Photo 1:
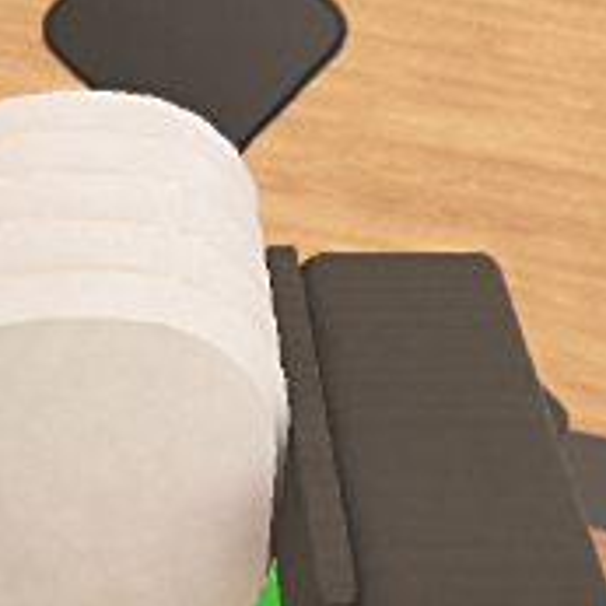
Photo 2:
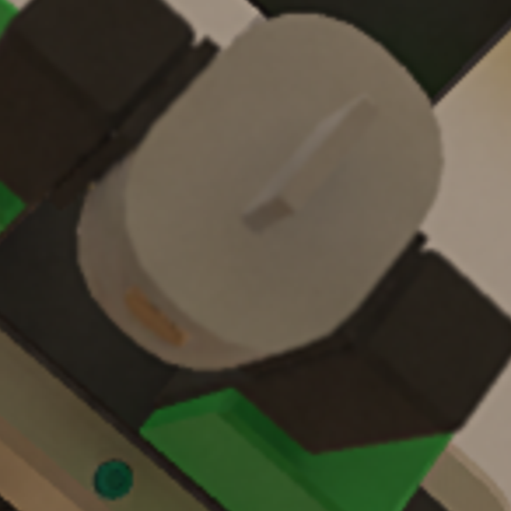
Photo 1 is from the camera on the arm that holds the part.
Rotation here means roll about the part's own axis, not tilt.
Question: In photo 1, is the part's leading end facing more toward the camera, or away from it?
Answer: away

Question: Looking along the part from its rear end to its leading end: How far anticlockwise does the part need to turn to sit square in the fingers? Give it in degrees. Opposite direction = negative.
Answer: -0.5

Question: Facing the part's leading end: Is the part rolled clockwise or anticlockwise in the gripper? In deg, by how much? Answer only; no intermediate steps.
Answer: clockwise, 0.5°
